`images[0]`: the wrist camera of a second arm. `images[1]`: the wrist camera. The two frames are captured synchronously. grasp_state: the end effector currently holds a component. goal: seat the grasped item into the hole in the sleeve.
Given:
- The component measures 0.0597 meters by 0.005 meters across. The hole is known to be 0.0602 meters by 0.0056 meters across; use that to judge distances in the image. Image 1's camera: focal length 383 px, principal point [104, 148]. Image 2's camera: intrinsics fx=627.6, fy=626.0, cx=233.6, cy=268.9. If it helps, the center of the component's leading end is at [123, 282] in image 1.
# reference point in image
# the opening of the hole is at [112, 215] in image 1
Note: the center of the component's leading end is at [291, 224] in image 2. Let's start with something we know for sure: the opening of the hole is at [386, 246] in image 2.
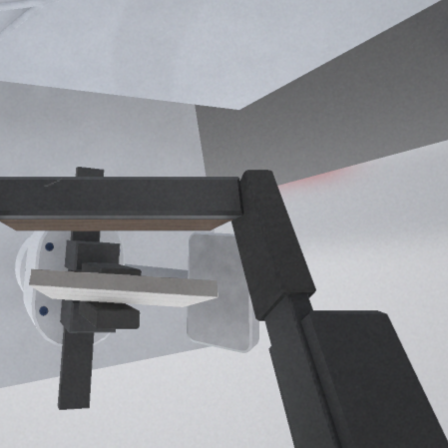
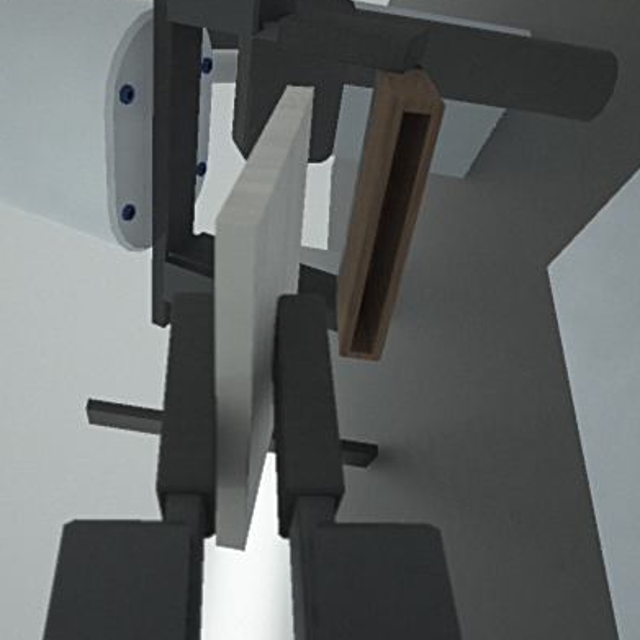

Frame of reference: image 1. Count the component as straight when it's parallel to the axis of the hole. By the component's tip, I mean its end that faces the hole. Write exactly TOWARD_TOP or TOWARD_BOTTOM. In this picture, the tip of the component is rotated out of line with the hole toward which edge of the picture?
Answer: TOWARD_TOP
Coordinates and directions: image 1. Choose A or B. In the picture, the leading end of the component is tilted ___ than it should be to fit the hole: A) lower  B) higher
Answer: B
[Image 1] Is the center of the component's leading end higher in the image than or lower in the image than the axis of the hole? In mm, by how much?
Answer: Lower, 21.2 mm
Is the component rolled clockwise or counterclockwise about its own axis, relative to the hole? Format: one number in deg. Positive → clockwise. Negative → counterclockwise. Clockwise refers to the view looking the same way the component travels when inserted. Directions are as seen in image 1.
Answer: -3
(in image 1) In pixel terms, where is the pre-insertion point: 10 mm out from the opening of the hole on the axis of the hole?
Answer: [112, 220]
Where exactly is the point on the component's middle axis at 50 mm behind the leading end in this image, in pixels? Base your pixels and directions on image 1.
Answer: [118, 295]
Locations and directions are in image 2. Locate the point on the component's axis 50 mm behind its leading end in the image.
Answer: [246, 370]
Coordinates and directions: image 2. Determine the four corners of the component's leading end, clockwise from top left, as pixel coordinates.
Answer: [287, 85], [314, 87], [293, 335], [273, 332]
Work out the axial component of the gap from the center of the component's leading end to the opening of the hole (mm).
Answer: 0.6 mm
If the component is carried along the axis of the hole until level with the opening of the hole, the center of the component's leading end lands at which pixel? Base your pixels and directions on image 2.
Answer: [291, 222]
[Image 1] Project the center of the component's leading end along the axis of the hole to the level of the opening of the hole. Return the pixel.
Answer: [123, 282]
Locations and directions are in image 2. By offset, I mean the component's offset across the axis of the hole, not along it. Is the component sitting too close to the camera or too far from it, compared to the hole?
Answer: Too close
